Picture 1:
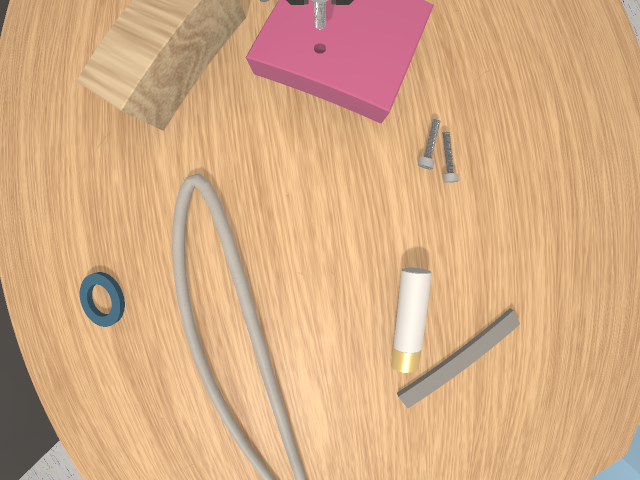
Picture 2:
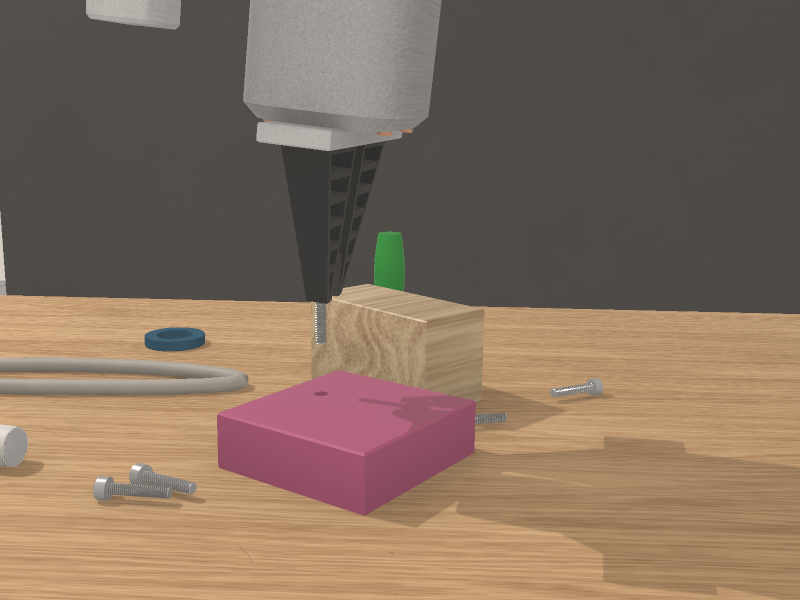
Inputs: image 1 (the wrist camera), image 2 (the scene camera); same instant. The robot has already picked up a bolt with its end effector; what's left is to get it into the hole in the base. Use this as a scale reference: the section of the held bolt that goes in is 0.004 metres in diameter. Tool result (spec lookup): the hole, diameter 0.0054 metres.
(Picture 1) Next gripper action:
It's lined up and straight, so guide it straight in.
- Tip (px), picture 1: (320, 25)
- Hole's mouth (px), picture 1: (320, 48)
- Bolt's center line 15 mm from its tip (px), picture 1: (320, 3)
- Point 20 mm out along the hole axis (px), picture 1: (320, 24)
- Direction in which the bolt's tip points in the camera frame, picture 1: [0.00, -0.10, 1.00]
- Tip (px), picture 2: (320, 342)
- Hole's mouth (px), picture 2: (321, 393)
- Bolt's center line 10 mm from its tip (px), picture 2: (320, 316)
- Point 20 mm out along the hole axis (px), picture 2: (321, 341)
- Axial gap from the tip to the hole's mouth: 2.0 cm
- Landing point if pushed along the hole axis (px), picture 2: (321, 393)
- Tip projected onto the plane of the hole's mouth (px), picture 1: (320, 48)
